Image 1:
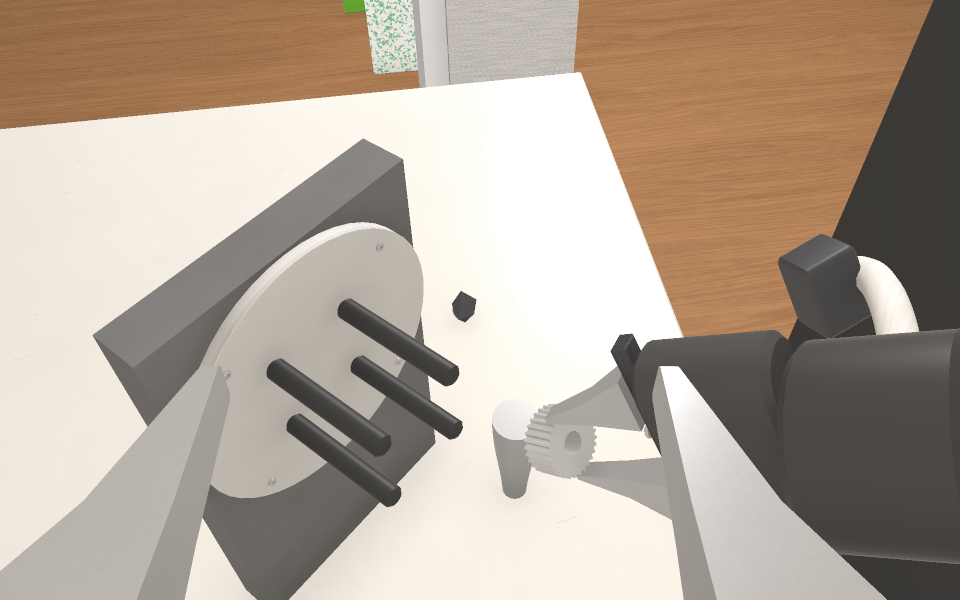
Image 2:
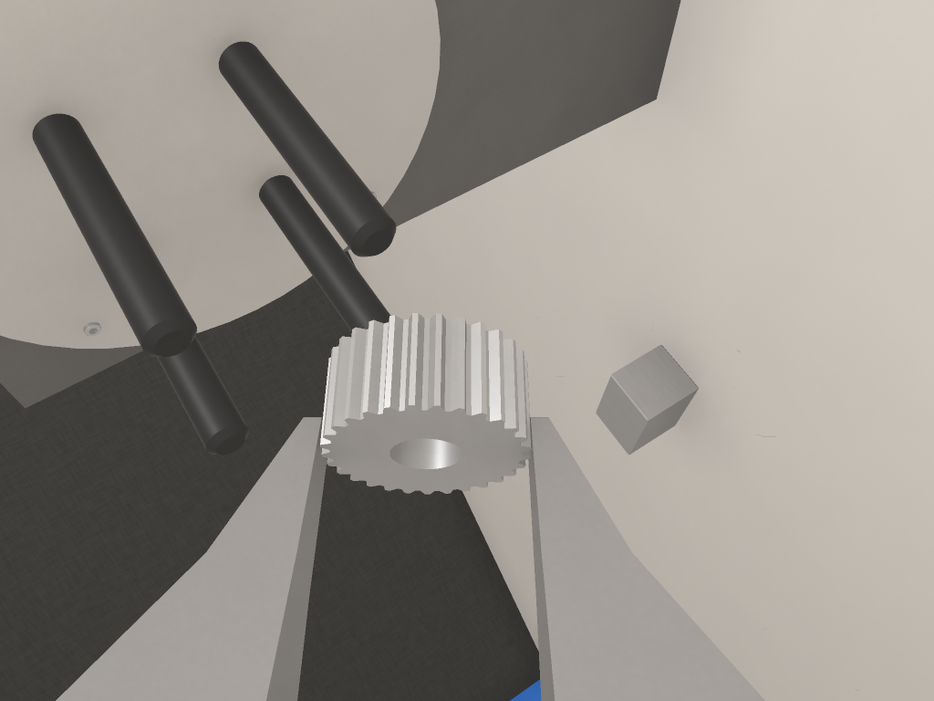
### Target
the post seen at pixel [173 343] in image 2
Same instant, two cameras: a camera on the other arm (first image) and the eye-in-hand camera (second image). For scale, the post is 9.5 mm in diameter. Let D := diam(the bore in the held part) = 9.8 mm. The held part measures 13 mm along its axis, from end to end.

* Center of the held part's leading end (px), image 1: (549, 438)
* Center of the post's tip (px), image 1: (454, 378)
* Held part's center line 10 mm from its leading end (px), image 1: (566, 441)
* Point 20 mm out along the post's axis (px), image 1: (494, 404)
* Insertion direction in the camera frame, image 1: [-0.79, -0.46, 0.42]
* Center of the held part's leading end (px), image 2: (428, 368)
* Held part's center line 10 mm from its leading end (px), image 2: (426, 432)
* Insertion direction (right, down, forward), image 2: [-0.55, -0.71, 0.44]
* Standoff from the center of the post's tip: 36 mm
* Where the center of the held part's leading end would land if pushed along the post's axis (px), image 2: (312, 209)
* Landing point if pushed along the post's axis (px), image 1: (480, 393)

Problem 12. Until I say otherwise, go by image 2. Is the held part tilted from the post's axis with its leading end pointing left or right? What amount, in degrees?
32.9° right

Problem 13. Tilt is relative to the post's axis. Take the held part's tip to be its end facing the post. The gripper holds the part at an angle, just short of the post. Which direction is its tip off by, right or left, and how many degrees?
Right, 32.9 degrees

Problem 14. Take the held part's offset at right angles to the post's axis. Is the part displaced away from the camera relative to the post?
No
